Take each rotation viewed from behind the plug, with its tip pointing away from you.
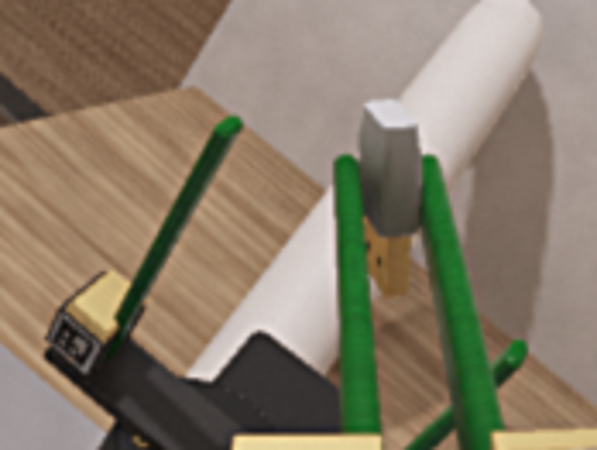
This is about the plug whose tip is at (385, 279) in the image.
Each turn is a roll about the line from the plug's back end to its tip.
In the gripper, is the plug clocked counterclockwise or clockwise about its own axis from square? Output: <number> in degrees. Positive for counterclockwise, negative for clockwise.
16
